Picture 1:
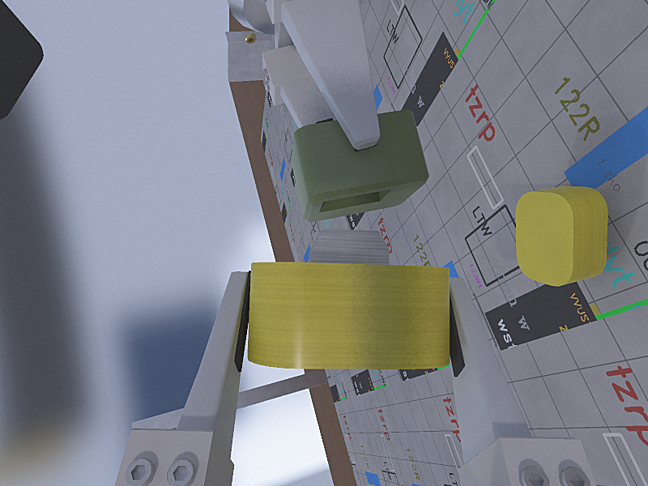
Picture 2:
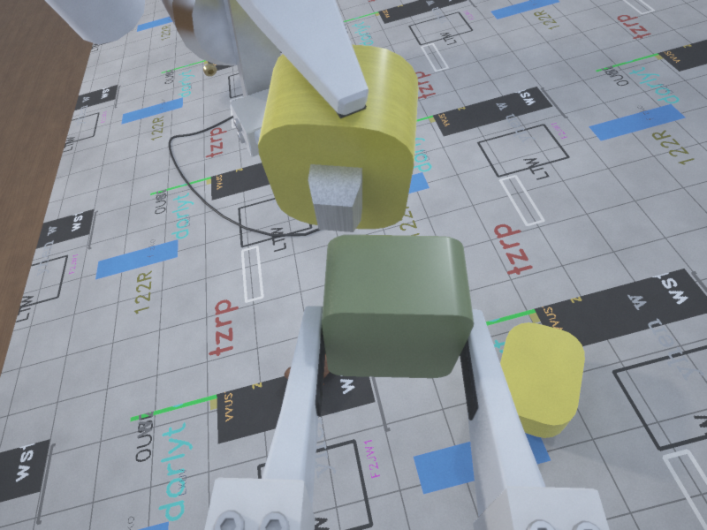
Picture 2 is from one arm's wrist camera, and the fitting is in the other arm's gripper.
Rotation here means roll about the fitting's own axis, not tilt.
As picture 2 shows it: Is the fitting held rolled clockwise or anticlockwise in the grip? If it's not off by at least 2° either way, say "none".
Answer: anticlockwise
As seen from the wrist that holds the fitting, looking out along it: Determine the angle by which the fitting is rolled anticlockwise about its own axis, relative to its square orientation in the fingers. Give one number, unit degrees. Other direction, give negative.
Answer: -6
